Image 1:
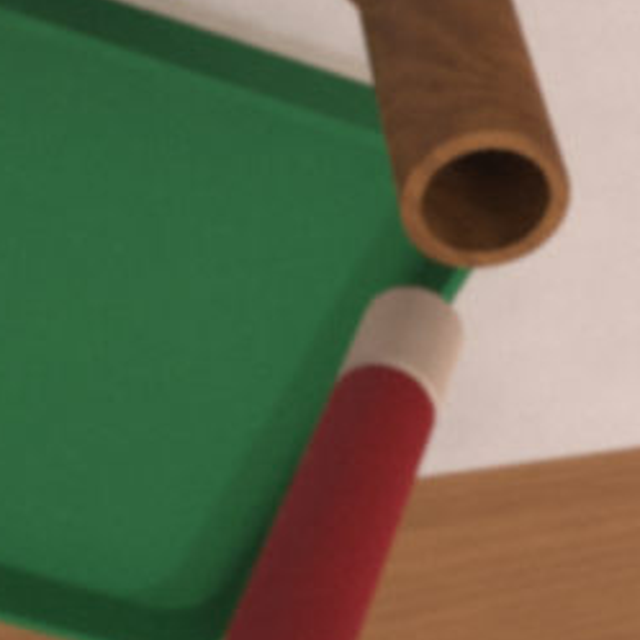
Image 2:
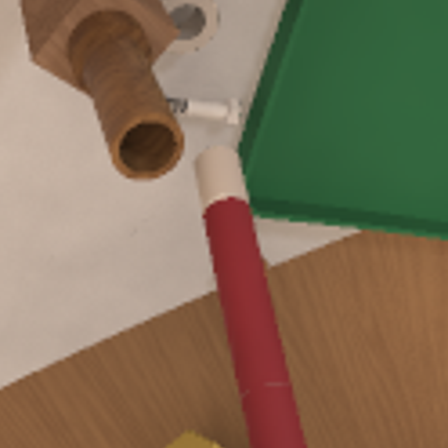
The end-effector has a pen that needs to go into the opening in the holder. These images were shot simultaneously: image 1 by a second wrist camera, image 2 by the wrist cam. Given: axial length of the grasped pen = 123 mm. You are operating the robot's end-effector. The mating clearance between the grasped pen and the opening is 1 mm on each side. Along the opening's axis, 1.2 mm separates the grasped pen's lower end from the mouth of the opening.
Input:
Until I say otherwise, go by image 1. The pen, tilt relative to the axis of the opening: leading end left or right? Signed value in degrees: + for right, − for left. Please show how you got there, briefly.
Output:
Leading end at (416, 325)
30 mm back along its center line: (327, 550)
If it were straight, that would be at (473, 605)
The difference has a component of 129.1 px left
At about 14.89 px/mm, that's 129.1 / 14.89 = 8.7 mm
Its rear end leans asin(8.7 / 30) = 17° that way, so its leading end points right
Answer: 17
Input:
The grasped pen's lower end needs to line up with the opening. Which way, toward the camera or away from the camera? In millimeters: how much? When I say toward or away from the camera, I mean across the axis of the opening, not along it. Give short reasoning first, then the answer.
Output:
Image 1: leading end at (416, 325), opening at (485, 201)
Image 2: leading end at (215, 157), opening at (147, 147)
Let g be the gap along the axis, d the offset away from image 1's camera, and s the offset to the right in image 1
s ≈ -7.2 mm
In image 1 it looks 8.0 mm out along the axis: 0.61 g + 0.79 d + 0.03 s = 8.0
In image 2 it looks 9.9 mm across the axis (right is positive): 1.0 d - 0.08 s = 9.9
Solving: g = 1.4 mm, d = 9.3 mm
Answer: 9.3 mm toward
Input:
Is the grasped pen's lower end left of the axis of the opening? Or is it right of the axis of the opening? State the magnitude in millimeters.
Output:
7.2 mm left
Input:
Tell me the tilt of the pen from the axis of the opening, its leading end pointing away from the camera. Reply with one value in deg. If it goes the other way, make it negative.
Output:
12
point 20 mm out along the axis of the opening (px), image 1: (530, 372)
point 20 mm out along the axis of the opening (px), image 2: (172, 206)
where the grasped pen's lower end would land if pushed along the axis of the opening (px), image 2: (213, 154)
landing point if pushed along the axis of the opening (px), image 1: (414, 315)
